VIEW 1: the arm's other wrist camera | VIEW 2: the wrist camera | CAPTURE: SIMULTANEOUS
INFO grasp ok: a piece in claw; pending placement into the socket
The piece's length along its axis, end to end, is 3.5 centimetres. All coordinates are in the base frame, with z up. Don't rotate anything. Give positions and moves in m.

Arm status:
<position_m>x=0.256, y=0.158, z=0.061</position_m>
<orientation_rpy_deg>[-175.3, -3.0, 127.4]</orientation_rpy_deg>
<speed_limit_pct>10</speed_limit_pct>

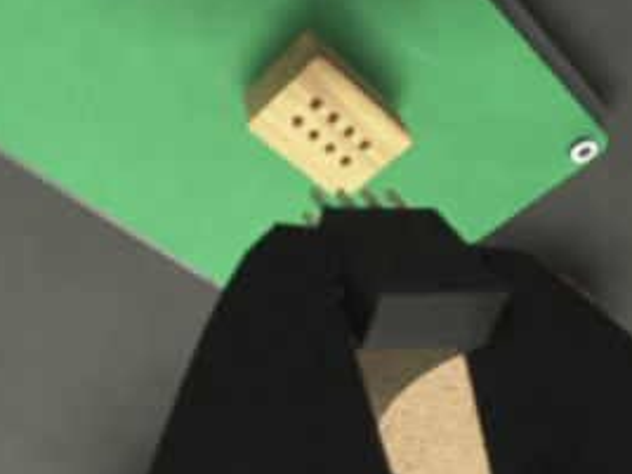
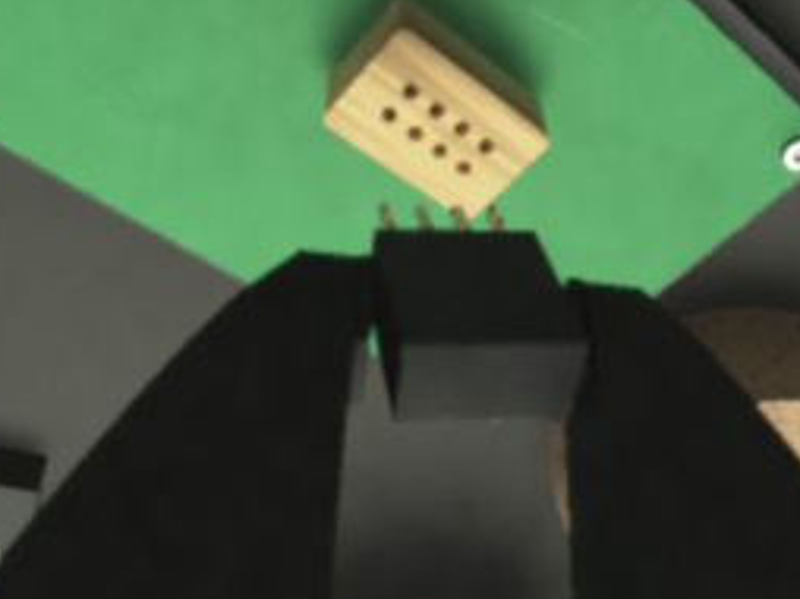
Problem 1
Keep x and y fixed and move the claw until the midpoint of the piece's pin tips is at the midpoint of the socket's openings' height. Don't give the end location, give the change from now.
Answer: x=0.000, y=0.000, z=-0.022
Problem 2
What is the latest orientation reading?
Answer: [-175.3, -3.0, 127.4]
